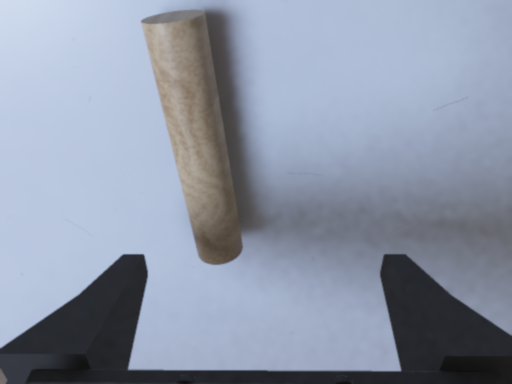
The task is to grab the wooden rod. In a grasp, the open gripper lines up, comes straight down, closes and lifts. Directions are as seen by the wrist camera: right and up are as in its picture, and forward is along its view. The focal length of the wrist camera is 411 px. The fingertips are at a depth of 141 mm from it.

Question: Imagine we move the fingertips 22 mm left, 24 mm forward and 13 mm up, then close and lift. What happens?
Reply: It's held firmly, and lifts cleanly.

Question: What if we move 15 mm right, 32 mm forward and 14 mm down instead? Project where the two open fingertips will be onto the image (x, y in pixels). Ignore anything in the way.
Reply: [201, 283] and [393, 284]

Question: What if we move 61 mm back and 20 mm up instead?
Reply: [63, 218] and [478, 218]

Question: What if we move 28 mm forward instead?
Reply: [164, 251] and [360, 251]

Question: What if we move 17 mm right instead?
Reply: [194, 263] and [430, 263]

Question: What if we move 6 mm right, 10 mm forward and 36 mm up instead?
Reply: [170, 161] and [389, 160]
